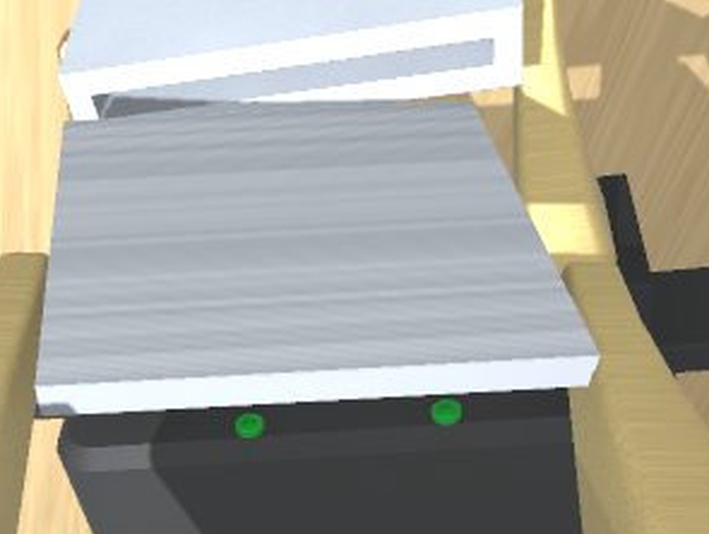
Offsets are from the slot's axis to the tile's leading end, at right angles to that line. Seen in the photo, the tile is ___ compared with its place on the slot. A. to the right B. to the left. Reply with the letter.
B

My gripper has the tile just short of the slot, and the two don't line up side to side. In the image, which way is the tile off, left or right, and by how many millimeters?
Left, 1.9 mm

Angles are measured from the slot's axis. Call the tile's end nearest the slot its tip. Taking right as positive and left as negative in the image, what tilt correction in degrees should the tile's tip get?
8°

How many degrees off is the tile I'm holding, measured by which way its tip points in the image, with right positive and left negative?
-8°

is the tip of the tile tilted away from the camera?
yes

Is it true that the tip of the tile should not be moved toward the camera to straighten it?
No

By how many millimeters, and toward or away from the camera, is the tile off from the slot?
2.4 mm away from the camera.

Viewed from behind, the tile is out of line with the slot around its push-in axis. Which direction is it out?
Clockwise

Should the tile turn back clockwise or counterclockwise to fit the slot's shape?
counterclockwise
